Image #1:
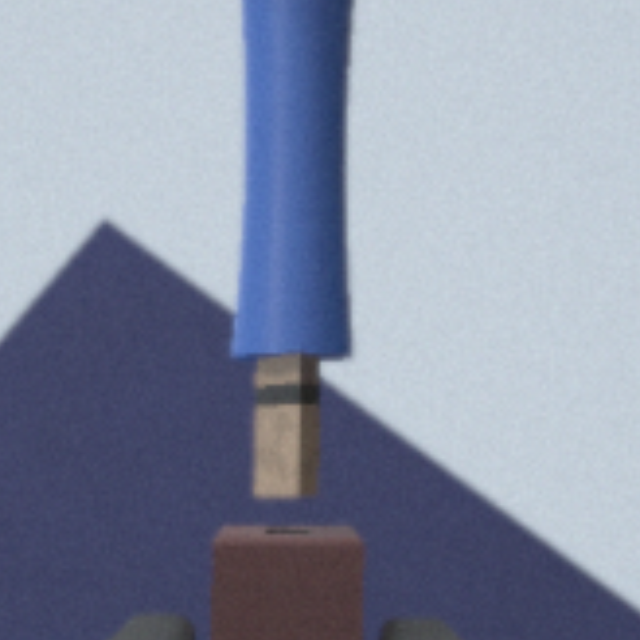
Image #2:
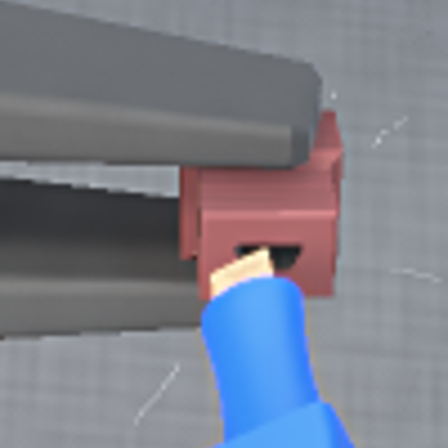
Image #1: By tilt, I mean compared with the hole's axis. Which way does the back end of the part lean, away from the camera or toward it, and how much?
Away from the camera, 2 degrees.

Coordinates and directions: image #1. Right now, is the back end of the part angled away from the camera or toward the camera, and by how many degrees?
Away from the camera, 2 degrees

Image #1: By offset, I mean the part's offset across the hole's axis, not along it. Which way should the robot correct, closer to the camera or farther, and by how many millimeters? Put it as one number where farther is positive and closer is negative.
+2.7 mm
